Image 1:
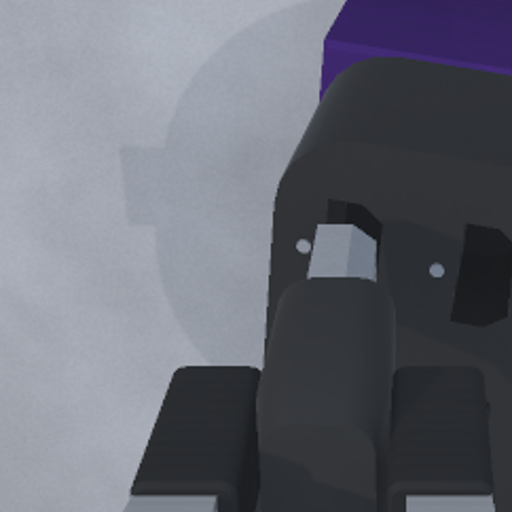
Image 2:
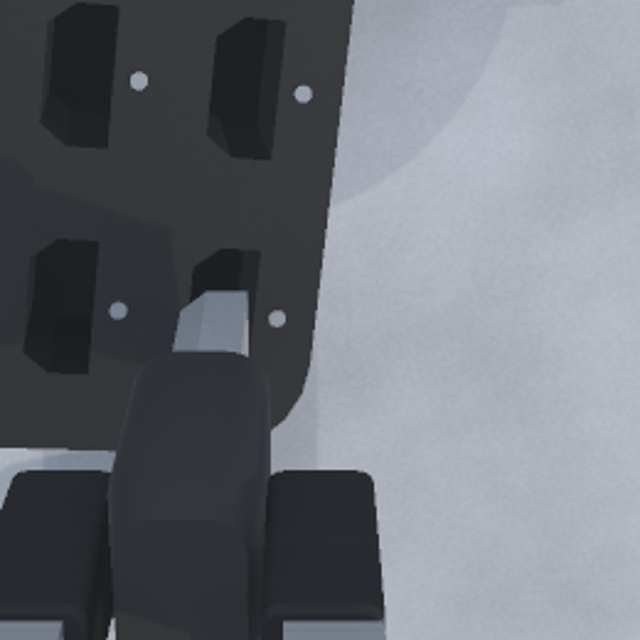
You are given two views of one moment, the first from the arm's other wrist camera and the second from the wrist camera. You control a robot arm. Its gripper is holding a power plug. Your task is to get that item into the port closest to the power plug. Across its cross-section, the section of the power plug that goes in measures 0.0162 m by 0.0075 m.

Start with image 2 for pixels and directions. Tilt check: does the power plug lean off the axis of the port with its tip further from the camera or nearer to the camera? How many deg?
4 deg nearer
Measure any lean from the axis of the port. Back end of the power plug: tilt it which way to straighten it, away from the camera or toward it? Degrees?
Toward the camera, 4°
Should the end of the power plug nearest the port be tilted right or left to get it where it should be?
left
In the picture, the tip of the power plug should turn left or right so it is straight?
left
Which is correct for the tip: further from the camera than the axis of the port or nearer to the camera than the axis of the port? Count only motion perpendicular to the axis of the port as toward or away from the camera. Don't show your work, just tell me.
further
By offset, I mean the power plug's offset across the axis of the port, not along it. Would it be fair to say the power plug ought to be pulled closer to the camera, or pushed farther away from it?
pulled
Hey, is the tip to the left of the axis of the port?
yes
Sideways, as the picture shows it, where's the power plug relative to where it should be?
Too far left
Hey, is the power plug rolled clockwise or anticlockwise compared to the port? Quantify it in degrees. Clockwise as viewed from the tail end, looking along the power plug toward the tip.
7 deg anticlockwise
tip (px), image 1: (348, 278)
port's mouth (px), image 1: (351, 253)
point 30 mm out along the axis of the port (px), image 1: (296, 411)
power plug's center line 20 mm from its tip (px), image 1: (335, 374)
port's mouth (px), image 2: (221, 314)
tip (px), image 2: (215, 355)
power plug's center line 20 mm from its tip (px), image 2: (200, 464)
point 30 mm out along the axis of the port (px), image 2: (244, 443)
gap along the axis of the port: 7.6 mm
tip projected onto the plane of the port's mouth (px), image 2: (211, 327)
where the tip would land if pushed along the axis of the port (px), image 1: (359, 245)
